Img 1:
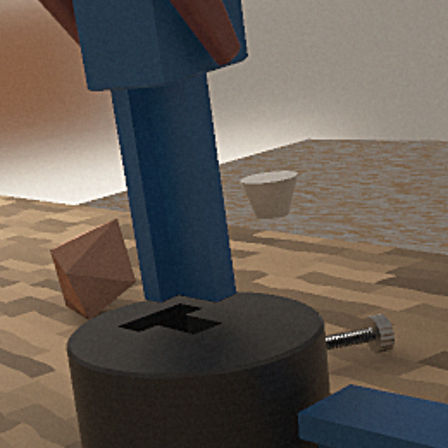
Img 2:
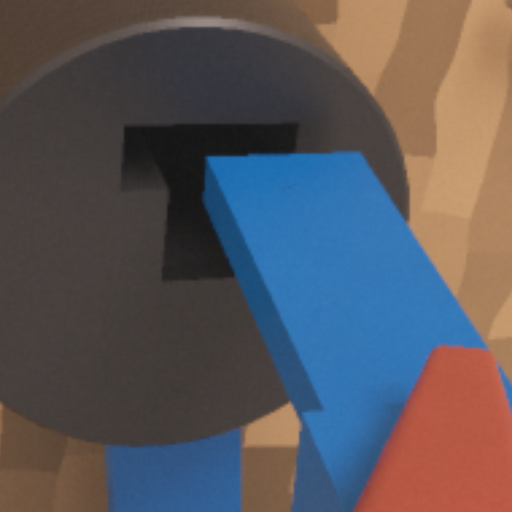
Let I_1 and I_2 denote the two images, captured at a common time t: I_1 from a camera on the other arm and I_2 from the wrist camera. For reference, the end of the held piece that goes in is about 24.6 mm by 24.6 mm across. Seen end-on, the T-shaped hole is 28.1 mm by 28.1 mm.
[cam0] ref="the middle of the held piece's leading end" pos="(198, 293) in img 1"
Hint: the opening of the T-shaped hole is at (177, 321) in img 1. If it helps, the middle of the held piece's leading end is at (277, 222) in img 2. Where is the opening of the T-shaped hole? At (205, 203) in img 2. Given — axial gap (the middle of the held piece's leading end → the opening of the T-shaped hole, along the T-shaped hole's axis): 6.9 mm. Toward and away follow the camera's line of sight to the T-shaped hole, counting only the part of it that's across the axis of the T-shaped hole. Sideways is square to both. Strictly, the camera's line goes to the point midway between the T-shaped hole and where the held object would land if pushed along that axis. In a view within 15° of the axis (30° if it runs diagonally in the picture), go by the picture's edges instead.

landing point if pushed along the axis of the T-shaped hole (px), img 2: (265, 202)
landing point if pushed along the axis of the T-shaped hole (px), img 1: (200, 313)
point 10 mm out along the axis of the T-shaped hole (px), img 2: (221, 233)
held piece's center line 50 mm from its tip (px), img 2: (369, 402)
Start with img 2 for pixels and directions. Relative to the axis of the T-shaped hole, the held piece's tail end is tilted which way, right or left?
left
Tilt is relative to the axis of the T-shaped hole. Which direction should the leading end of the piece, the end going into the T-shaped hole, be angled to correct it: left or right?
left
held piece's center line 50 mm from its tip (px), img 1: (176, 148)
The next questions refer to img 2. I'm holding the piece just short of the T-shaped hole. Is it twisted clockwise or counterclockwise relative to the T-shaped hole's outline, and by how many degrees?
Counterclockwise, 2 degrees.
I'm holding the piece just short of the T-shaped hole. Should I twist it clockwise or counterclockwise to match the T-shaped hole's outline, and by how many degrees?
Clockwise, 2 degrees.
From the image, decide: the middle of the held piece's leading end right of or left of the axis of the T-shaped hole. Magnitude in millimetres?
right, 8 mm
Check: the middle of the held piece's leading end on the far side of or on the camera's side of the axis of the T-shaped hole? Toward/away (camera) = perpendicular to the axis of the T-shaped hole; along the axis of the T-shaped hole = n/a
far side
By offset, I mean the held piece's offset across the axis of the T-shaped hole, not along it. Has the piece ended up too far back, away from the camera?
Yes
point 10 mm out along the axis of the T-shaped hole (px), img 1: (174, 292)
